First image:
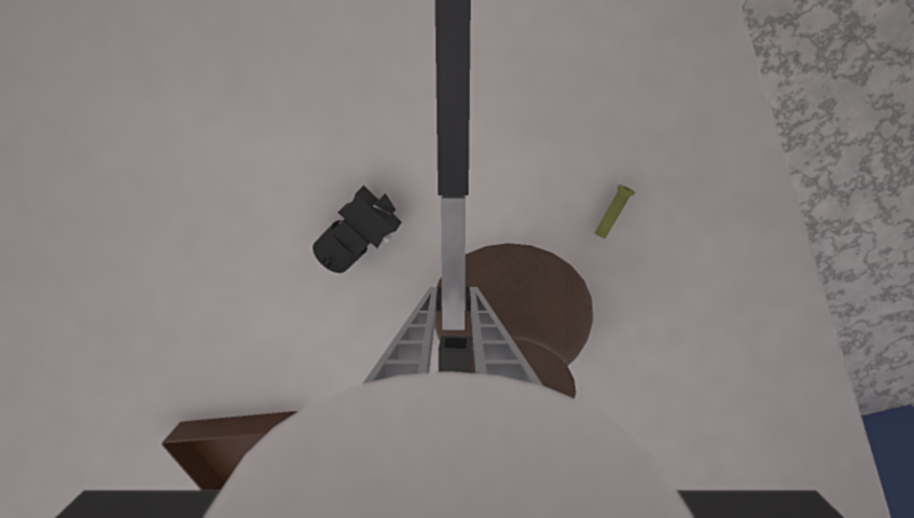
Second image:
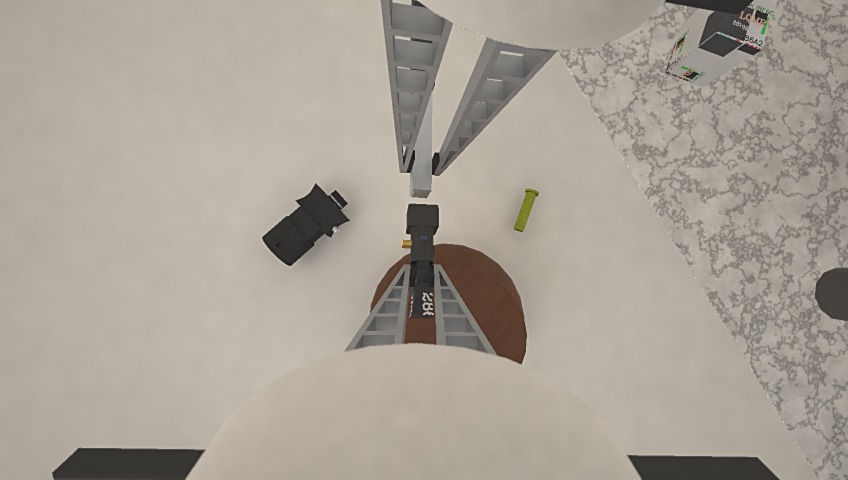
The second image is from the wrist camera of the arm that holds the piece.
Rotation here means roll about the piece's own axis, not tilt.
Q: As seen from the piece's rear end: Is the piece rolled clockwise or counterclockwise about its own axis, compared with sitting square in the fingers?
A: clockwise

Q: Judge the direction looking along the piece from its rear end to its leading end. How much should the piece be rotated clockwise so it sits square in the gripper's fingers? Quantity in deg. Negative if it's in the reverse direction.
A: -6

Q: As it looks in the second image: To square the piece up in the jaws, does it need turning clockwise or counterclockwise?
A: counterclockwise
